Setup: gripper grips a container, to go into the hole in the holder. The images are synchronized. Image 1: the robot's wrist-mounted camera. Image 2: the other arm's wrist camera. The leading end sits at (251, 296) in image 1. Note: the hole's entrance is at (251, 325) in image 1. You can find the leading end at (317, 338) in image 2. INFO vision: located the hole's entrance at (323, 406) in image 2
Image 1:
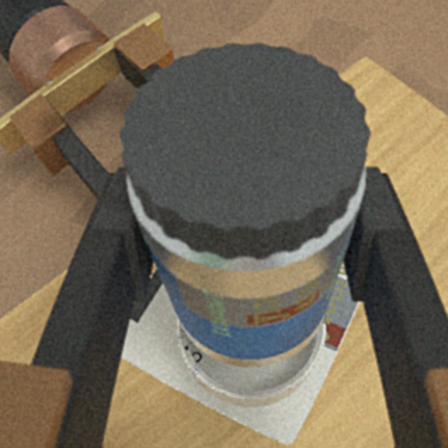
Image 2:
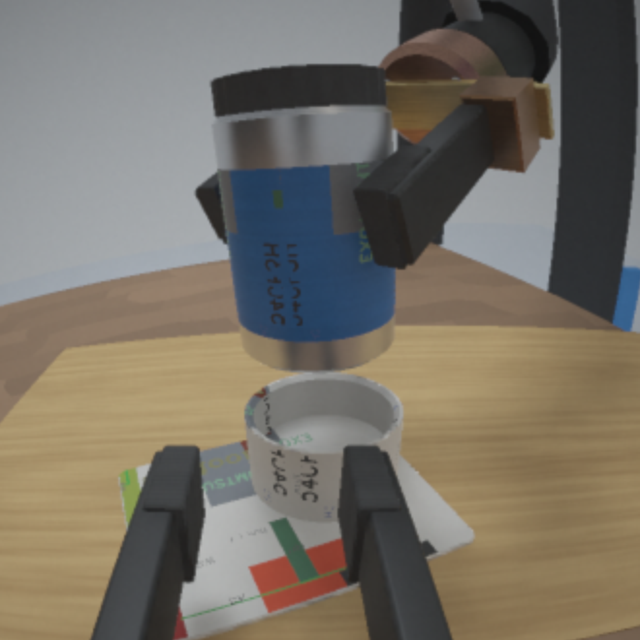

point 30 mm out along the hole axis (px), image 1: (251, 303)
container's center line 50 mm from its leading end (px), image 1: (248, 227)
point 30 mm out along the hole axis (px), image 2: (322, 336)
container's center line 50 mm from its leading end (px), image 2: (308, 203)
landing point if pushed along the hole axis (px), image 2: (319, 409)
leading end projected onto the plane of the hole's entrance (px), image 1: (250, 319)
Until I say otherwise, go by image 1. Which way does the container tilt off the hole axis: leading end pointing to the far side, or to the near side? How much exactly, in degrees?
near side, 3.6°
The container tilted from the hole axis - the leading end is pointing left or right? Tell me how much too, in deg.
right, 1.2°
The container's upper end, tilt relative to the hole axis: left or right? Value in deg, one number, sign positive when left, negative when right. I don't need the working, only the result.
1.2
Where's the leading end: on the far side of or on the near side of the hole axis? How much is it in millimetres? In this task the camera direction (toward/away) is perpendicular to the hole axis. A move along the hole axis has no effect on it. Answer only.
far side, 3 mm
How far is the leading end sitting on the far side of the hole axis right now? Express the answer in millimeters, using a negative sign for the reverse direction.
3
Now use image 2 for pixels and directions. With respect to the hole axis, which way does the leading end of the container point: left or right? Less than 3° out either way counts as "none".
none
